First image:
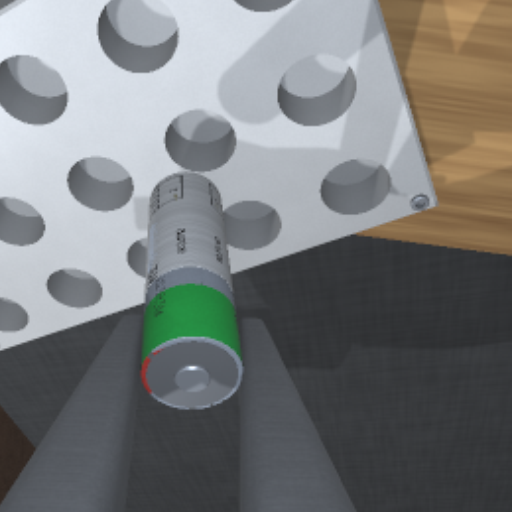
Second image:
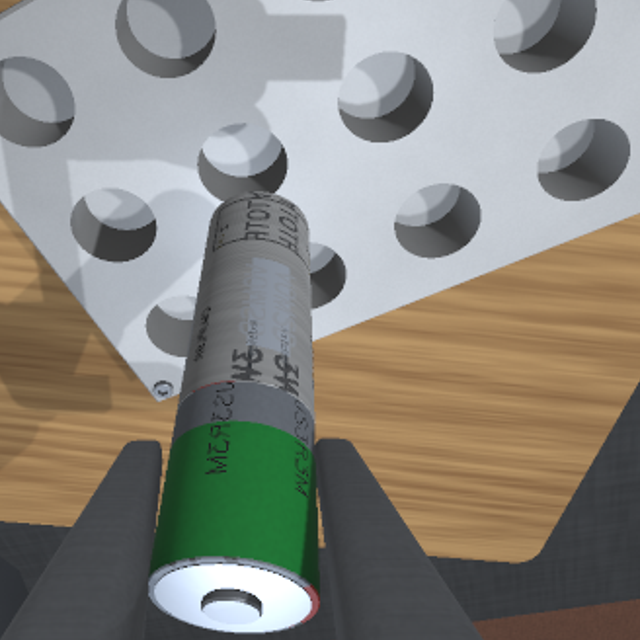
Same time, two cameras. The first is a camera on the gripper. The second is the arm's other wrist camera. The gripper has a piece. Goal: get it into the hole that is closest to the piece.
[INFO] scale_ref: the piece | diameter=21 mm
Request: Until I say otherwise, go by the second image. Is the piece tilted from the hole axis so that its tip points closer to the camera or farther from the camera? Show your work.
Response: If it were straight, the piece would be seen about 31° from end-on
It's seen about 39° from end-on
Its tail end leans 39 - 31 = 8° farther from the camera, so its tip points closer to the camera
Final answer: closer
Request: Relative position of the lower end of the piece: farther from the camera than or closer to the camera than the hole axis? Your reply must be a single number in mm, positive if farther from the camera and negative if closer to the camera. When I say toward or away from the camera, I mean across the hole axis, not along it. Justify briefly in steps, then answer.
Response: The second image: tip at [258, 230], hole at [242, 165]
The first image: tip at [185, 204], hole at [200, 141]
Let g be the gap along the axis, d the offset away from the second image's camera, and s the offset to the right in the second image
s ≈ 3.0 mm
In the second image it looks 13.8 mm out along the axis: 0.42 g + 0.91 d - 0.02 s = 13.8
In the first image it looks 17.7 mm out along the axis: 0.54 g - 0.84 d + 0.1 s = 17.7
Solving: g = 32.5 mm, d = 0.2 mm
Final answer: 0.2
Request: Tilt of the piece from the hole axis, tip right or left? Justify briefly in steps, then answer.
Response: Tip at [258, 230]
50 mm back along its center line: [243, 448]
If it were straight, that would be at [272, 415]
The difference has a component of 30.7 px left
At about 7.01 px/mm, that's 30.7 / 7.01 = 4.4 mm
Its tail end leans asin(4.4 / 50) = 5° that way, so its tip points right
Final answer: right
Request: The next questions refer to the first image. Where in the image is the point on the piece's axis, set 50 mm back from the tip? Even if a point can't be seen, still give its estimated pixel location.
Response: [189, 313]
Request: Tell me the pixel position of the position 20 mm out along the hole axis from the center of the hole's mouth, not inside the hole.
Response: [197, 178]
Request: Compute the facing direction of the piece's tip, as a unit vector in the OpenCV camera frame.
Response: [-0.01, -0.64, 0.77]
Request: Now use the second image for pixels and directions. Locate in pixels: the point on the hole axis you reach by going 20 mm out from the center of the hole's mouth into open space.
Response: [243, 202]
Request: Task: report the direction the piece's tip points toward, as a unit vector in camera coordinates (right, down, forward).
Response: [0.08, -0.59, 0.81]
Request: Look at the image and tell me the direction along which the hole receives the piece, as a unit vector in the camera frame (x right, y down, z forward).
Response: [0.00, -0.46, 0.89]
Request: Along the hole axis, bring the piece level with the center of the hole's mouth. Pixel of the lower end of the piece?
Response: [254, 165]
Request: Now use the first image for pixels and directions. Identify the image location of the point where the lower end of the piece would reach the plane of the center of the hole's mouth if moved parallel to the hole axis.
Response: [191, 141]
